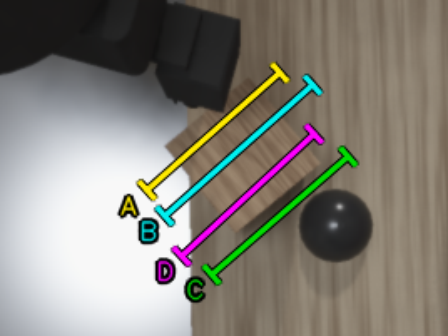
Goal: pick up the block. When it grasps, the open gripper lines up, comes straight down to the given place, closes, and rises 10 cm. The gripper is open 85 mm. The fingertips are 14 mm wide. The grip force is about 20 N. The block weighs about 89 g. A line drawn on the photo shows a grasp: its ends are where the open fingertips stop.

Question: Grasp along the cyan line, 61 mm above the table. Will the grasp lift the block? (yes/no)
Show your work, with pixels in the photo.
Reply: Open fingertips: [164, 215] and [312, 84]
Way in: clear.
The fingers overlap it by 6 mm from their tips.
Width at the pads: 46 mm
Once gripped, the pads press on it head-on.
Weight: about 89 g
Center of mass: [241, 163], 3 mm horizontally from the middle of where it's gripped
The pads can hold that.
Answer: yes
